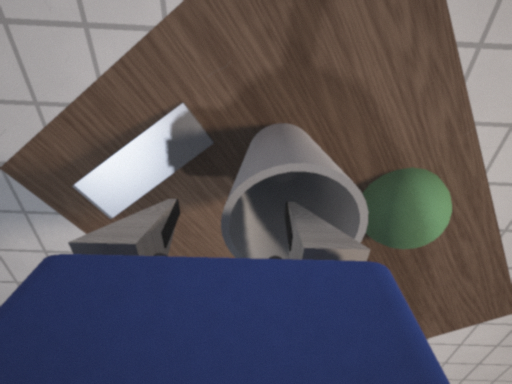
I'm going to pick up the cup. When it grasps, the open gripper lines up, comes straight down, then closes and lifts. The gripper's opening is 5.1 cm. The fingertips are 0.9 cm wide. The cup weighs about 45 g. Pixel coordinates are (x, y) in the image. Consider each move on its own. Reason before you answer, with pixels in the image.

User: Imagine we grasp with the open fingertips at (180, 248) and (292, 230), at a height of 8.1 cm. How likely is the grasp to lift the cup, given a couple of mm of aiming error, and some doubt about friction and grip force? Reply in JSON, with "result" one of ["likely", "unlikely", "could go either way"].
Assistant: Way in: clear.
Between the pads: nothing. They close 0.3 cm short of it.
Answer: {"result": "unlikely"}

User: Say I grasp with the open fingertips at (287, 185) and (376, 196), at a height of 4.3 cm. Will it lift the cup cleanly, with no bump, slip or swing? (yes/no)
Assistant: Way in: clear.
The fingers overlap it by 3.5 cm from their tips.
Width at the pads: 0.7 cm
Once gripped, the pads press on it head-on.
Weight: about 45 g
Center of mass: (285, 182), 2.8 cm horizontally from the middle of where it's gripped
The pads can hold that.
Answer: yes
